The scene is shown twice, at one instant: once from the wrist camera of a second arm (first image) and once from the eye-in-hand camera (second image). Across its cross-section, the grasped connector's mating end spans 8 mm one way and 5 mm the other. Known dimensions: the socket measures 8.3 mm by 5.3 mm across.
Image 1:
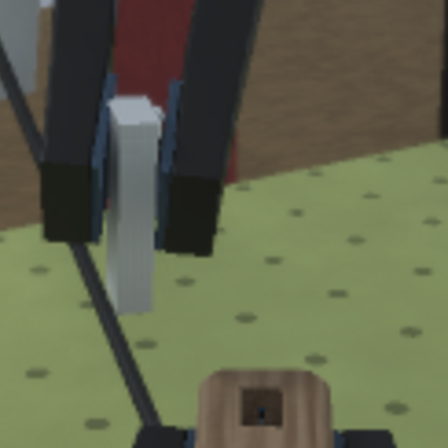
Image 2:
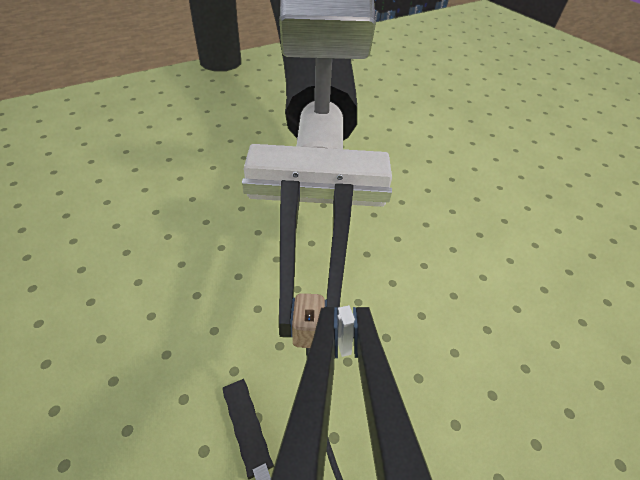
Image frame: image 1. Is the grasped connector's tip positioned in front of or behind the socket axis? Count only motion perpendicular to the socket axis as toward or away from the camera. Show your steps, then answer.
Image 1: leading end at (128, 300), socket at (261, 406)
Image 2: leading end at (344, 349), socket at (309, 315)
Let g be the gap along the axis, d the offset away from image 1's camera, and s the offset to the right in image 1
s ≈ -17.4 mm
In image 1 it looks 14.4 mm out along the axis: 0.8 g + 0.6 d + 0.04 s = 14.4
In image 2 it looks -15.8 mm out along the axis: 0.63 g - 0.78 d - 0.04 s = -15.8
Solving: g = 1.9 mm, d = 22.7 mm
Answer: Behind

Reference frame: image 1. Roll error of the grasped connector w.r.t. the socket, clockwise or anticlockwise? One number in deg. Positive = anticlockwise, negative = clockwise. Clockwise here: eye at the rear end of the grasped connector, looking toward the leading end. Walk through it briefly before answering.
Across its leading end, its midline runs from (111, 302) to (146, 299)
Matched to the socket, that would run from (110, 299) to (146, 301)
So it's rolled about 16° anticlockwise
Answer: 16

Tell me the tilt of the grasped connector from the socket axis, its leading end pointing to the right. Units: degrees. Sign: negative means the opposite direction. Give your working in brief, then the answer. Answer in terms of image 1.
Leading end at (128, 300)
20 mm back along its center line: (131, 171)
If it were straight, that would be at (122, 174)
The difference has a component of 8.8 px to the right
At about 7.44 px/mm, that's 8.8 / 7.44 = 1.2 mm
Its rear end leans asin(1.2 / 20) = 3° that way, so its leading end points to the left
Answer: -3

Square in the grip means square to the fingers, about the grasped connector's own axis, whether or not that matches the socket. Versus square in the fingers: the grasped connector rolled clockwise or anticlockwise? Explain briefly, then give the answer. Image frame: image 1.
Across its leading end, its midline runs from (111, 302) to (146, 299)
Square in the fingers, that would run from (110, 299) to (146, 301)
So it's rolled about 16° anticlockwise
Answer: Anticlockwise

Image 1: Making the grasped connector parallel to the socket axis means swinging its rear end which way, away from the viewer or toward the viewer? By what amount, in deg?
Toward, 3°

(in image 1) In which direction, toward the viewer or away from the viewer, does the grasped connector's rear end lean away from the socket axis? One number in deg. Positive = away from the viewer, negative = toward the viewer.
3

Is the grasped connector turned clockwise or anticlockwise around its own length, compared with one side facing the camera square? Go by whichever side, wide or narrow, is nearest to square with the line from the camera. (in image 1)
Anticlockwise
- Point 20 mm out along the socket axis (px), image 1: (262, 271)
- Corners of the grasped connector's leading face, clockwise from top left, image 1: (106, 288), (140, 285), (151, 313), (116, 316)
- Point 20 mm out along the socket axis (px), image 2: (310, 290)
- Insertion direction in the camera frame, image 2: [-0.05, 0.77, 0.64]
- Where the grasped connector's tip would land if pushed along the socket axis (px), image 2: (344, 351)
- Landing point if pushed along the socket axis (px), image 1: (129, 311)
